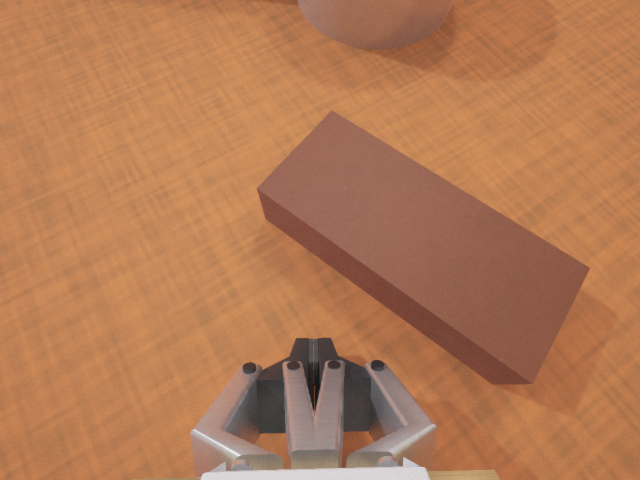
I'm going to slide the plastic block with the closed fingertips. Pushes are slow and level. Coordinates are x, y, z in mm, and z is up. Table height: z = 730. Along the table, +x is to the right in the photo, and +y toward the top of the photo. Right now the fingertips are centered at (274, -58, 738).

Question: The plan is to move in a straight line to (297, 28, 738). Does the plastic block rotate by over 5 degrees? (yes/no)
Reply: yes
